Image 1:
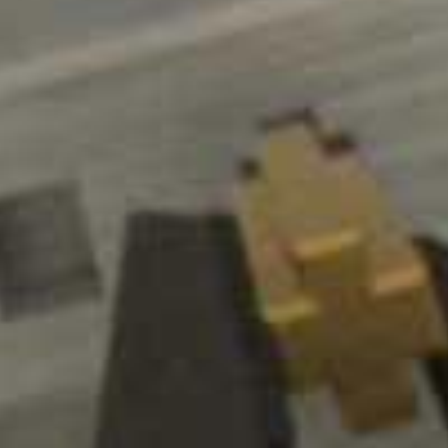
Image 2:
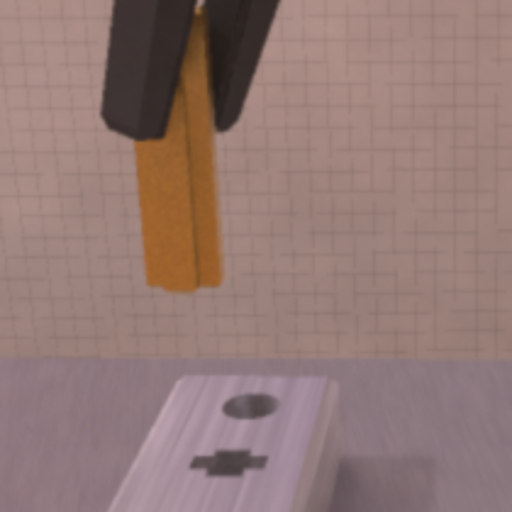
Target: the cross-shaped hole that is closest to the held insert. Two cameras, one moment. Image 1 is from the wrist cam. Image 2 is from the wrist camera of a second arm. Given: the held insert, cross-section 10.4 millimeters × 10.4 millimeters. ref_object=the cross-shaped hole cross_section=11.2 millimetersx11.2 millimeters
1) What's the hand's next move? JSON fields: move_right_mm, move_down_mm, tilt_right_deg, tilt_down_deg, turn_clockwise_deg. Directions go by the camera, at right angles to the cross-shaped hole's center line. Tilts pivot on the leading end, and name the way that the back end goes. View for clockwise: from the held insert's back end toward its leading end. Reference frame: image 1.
{"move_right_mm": 2.5, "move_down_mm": 3.4, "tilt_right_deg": 0, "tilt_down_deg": 0, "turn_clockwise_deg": 1}
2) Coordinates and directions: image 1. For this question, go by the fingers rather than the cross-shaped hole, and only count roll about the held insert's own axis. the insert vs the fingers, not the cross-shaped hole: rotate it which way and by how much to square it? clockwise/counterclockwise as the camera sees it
clockwise, 21.1°
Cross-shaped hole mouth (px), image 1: (303, 178)
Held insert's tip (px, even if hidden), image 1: (300, 200)
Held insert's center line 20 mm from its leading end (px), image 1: (326, 263)
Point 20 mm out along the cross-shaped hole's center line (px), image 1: (326, 228)
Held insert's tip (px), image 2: (186, 284)
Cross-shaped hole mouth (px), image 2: (228, 462)
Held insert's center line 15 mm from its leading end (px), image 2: (178, 176)
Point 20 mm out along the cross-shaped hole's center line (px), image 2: (219, 332)
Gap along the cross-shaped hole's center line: 27.4 mm
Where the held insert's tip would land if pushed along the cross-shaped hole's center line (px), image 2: (200, 466)
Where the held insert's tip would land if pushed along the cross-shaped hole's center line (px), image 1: (273, 136)
